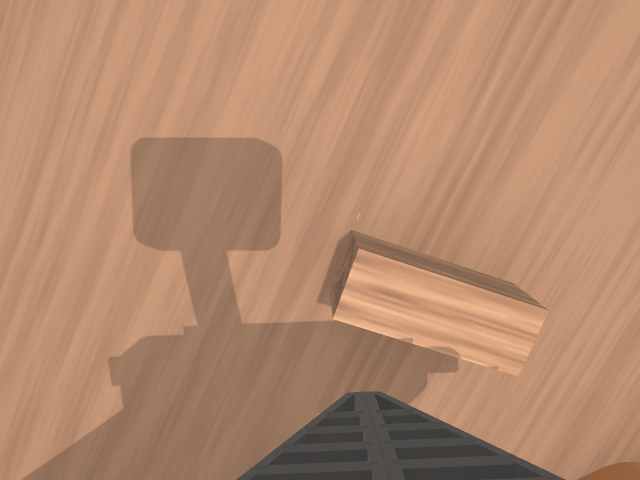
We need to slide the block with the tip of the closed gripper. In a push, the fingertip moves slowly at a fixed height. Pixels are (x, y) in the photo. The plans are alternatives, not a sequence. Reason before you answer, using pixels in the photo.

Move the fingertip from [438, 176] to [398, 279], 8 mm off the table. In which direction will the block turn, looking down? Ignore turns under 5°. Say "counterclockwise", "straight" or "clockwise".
Center of mass: [430, 299]
Looking along the push, its line passes 11 mm right of the center of mass.
Pushing on the right turns it counterclockwise.
Answer: counterclockwise

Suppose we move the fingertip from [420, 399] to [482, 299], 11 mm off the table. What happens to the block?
Center of mass: [430, 299]
Looking along the push, its line passes 16 mm right of the center of mass.
Pushing on the right turns it counterclockwise.
Answer: It slides, and turns counterclockwise by about 40° (seen from above).
